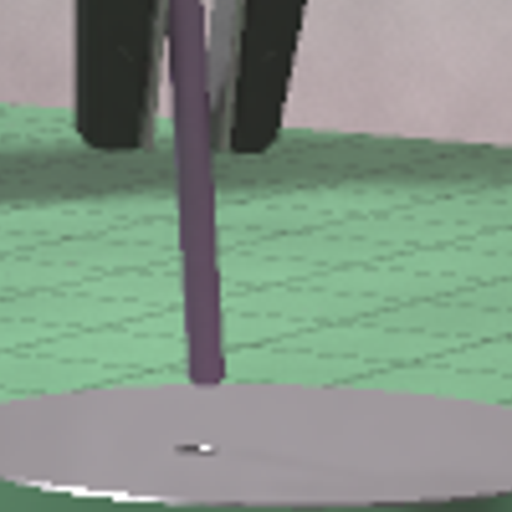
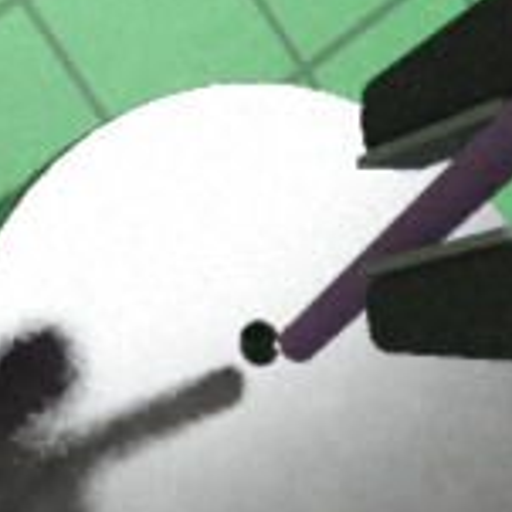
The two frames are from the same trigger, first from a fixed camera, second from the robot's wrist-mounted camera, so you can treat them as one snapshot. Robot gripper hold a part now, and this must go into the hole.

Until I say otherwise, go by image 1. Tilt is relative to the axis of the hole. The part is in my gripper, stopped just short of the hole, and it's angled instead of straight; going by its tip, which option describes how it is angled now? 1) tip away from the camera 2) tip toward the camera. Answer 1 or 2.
1
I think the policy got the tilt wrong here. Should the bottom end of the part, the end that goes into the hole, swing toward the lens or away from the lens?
toward
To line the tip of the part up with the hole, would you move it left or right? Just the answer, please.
left
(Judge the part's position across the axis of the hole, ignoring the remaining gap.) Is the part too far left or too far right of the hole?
right
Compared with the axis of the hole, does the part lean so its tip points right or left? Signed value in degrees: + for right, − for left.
3.7
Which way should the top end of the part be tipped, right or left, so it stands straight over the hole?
It should be tipped right.
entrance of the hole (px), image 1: (195, 450)
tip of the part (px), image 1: (206, 382)
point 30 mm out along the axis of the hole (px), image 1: (198, 204)
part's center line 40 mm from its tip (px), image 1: (188, 73)
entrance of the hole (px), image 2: (259, 343)
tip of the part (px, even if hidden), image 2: (296, 344)
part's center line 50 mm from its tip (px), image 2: (487, 165)
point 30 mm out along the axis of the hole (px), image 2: (411, 302)
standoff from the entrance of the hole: 8.3 mm
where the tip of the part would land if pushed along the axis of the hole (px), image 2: (259, 354)
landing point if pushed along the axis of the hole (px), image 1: (206, 449)
